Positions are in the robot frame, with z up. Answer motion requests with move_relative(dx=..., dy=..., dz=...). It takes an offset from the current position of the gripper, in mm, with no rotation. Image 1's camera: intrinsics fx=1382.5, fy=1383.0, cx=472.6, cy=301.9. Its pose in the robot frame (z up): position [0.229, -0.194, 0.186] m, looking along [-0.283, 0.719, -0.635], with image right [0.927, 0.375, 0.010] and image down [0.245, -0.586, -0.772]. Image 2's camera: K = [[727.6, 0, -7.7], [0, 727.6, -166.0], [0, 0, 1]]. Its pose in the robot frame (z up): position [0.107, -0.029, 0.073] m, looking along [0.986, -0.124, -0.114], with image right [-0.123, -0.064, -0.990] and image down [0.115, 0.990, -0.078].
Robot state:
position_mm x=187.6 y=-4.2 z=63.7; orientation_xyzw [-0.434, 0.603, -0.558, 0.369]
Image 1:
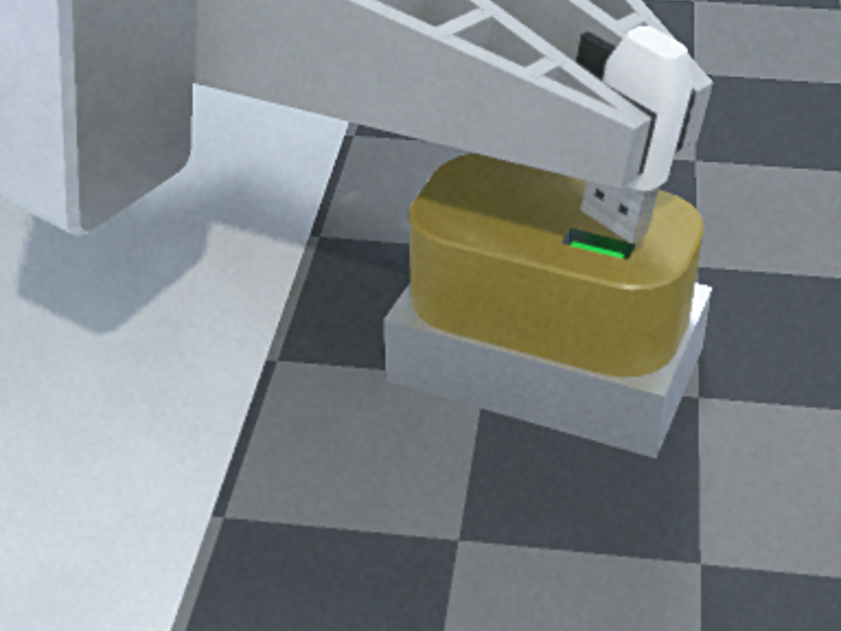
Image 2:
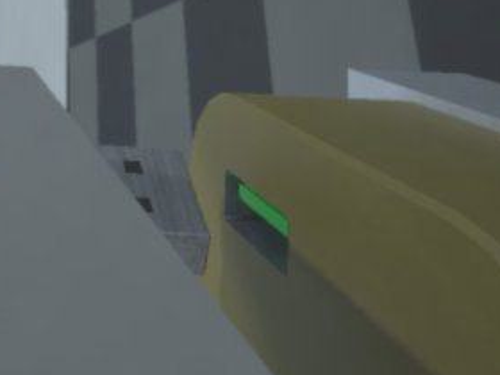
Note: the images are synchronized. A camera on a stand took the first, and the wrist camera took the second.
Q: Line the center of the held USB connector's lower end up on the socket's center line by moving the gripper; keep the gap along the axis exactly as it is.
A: move_relative(dx=-2.2, dy=0.0, dz=0.0)

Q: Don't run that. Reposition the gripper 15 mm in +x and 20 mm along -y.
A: move_relative(dx=15.0, dy=-20.0, dz=0.0)
